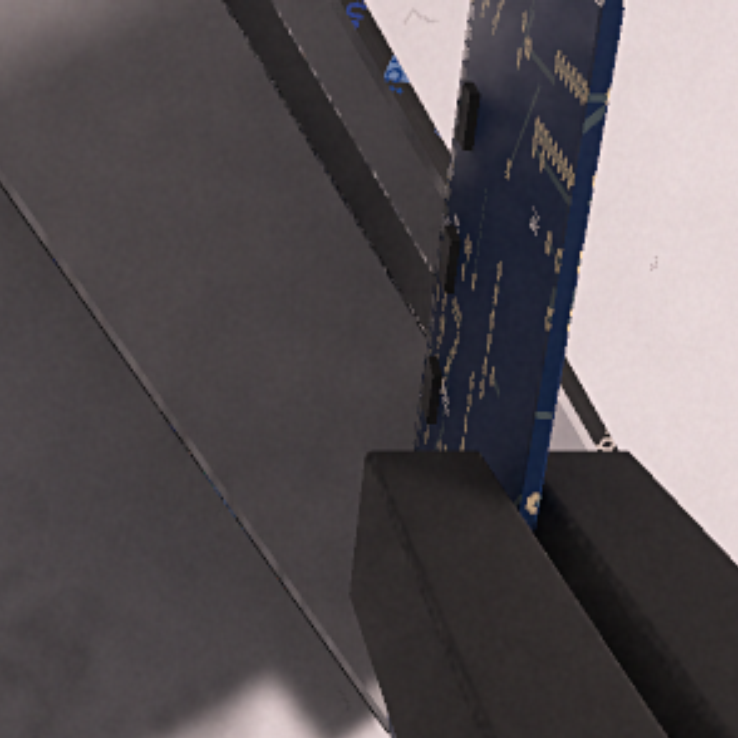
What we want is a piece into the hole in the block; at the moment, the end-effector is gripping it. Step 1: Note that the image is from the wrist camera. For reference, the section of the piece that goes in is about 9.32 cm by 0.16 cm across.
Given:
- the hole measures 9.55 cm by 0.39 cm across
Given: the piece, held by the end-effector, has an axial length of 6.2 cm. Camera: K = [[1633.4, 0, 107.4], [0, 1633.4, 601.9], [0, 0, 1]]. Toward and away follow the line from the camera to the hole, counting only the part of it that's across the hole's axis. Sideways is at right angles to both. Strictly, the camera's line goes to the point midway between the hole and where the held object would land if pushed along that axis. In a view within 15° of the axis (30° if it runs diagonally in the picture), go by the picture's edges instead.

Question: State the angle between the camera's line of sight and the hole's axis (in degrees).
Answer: 21°
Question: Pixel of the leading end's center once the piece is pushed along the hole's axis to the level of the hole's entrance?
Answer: [435, 317]
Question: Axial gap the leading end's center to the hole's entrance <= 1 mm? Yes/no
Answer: Yes
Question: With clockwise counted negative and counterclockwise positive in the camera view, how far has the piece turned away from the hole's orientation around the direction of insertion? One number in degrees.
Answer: -36°
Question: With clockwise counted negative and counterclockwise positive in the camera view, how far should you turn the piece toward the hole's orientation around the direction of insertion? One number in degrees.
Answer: +36°
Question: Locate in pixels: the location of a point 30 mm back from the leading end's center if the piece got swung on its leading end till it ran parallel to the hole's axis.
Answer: [494, 423]
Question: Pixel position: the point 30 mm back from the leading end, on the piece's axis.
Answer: [467, 423]
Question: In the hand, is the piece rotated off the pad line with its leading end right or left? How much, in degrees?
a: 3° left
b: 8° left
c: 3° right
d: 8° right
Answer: d
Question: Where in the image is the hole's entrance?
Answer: [425, 297]
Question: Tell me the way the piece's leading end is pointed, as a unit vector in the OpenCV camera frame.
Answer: [0.08, -0.48, 0.87]
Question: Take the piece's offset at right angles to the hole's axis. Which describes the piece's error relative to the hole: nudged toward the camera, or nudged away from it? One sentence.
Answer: It's nudged away from the camera.
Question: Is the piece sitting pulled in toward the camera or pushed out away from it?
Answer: Pushed out away from the camera, 3 mm.
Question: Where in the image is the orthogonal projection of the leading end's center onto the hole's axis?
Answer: [425, 298]
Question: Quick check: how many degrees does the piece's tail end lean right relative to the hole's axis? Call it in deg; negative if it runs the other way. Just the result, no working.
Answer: -4
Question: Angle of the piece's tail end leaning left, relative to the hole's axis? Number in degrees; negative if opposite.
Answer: 4
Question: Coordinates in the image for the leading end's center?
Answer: [436, 318]
